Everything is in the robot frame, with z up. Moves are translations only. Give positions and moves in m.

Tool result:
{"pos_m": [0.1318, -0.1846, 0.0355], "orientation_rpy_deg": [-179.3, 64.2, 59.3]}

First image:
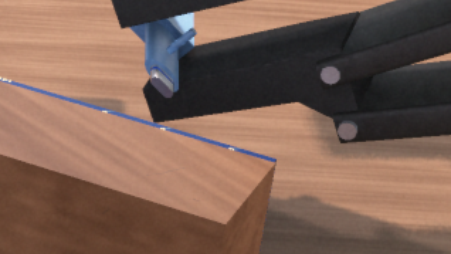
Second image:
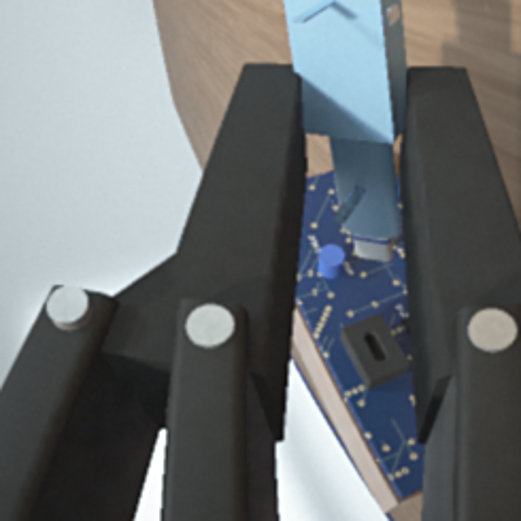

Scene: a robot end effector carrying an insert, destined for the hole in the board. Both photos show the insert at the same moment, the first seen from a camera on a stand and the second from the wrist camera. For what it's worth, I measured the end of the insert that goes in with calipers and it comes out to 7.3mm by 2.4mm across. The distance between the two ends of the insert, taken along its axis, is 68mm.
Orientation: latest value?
[-179.3, 64.2, 59.3]
